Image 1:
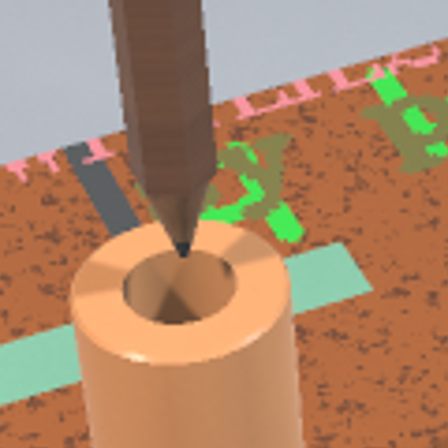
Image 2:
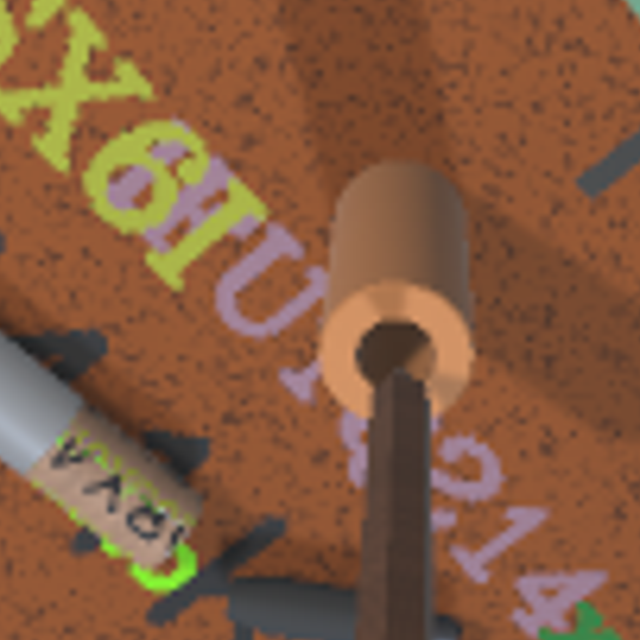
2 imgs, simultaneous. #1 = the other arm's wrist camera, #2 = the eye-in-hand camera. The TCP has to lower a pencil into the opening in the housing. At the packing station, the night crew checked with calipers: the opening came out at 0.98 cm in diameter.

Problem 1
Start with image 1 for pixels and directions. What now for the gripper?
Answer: It's lined up and straight, so push it straight in.
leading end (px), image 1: (184, 255)
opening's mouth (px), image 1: (179, 286)
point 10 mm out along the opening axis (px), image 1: (168, 193)
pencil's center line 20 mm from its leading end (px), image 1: (161, 61)
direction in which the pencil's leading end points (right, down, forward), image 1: [0.04, 0.73, 0.69]
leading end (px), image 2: (401, 369)
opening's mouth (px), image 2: (396, 356)
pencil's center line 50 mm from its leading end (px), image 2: (396, 583)
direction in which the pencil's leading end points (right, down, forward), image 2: [0.02, -0.45, 0.89]
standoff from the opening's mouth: 2.9 mm
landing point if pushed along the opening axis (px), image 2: (402, 359)
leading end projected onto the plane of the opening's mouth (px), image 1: (187, 281)
